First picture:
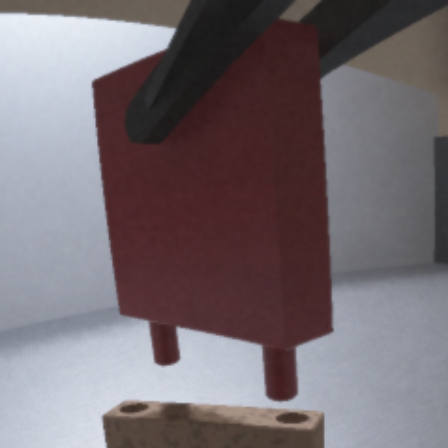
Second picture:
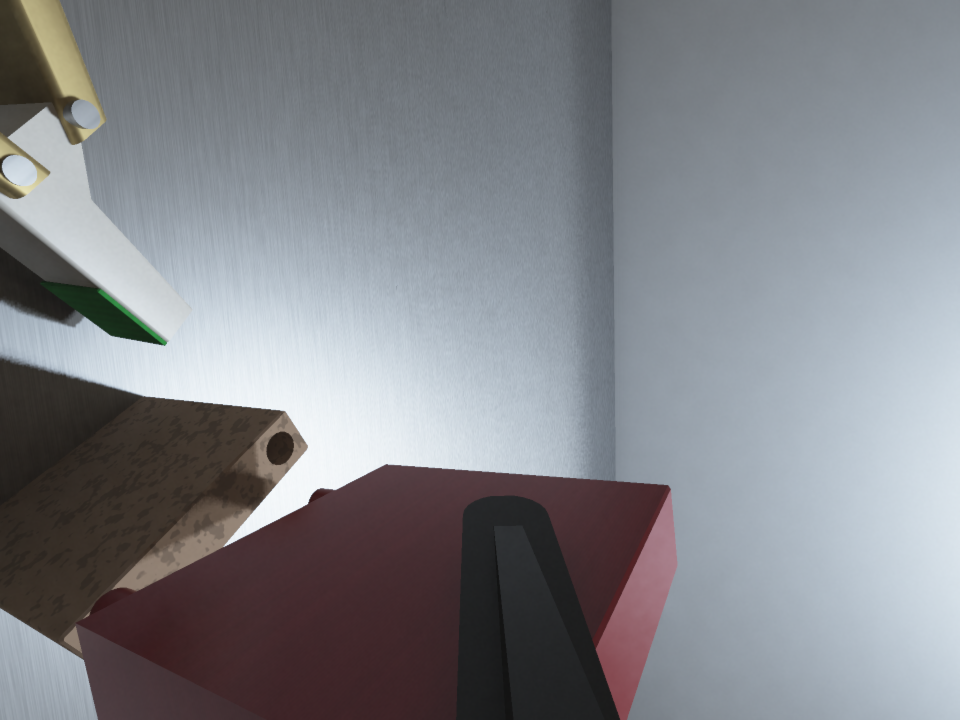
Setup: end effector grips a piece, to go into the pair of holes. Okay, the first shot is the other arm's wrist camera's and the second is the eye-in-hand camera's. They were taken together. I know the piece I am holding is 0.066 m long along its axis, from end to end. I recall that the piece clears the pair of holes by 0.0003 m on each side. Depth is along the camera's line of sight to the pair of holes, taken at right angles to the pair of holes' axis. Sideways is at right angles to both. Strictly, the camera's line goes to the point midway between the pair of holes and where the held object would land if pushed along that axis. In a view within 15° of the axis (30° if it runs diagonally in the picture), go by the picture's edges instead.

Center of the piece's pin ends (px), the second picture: [234, 547]
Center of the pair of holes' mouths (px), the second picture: [211, 523]
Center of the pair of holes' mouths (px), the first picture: [208, 412]
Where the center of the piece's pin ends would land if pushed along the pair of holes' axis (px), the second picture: [207, 538]
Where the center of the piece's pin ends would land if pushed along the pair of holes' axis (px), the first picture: [221, 410]
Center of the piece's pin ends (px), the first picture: [218, 377]
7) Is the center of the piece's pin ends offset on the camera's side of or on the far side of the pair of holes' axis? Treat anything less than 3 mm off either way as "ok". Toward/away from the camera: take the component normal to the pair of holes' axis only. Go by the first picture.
ok
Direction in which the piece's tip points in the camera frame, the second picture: [-0.85, 0.05, 0.52]
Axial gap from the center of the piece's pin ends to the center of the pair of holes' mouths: 7 mm
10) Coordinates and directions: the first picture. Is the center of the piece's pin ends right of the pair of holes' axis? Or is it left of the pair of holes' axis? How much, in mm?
Right, 3 mm
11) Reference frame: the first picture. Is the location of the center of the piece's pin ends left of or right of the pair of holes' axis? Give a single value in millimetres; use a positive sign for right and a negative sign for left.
3
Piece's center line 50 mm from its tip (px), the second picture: [490, 608]
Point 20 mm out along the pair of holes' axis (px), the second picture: [290, 545]
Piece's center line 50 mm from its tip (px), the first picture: [194, 131]
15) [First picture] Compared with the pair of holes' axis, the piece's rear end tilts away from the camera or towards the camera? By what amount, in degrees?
Towards, 4 deg
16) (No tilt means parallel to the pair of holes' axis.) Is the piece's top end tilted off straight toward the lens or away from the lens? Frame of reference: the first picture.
Toward the lens, 4 degrees.
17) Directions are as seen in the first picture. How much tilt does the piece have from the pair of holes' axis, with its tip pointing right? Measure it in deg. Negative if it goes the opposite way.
2
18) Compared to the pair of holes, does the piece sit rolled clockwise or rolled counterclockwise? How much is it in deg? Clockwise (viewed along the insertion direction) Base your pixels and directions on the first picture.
Clockwise, 28 deg
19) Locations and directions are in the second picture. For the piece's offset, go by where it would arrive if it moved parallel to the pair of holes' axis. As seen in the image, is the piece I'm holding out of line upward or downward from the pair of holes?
downward
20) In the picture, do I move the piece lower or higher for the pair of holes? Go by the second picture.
Move it higher in the picture.
